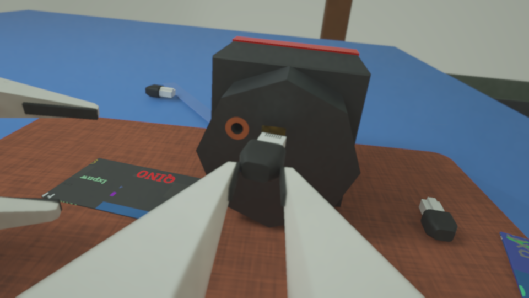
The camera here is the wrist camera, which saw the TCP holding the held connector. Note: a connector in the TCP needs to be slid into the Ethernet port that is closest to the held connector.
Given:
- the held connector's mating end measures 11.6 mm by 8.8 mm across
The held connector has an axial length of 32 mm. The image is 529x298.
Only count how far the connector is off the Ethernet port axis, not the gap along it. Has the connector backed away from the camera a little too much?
No
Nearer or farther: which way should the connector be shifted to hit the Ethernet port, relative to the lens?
Farther
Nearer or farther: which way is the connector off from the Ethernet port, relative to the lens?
Nearer
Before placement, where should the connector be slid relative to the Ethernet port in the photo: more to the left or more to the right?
It should be slid more to the left.
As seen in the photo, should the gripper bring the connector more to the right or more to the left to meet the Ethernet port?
It should bring it more to the left.
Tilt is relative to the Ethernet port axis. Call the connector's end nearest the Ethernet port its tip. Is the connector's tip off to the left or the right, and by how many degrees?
The right, 7.1°
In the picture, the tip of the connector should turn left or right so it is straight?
left
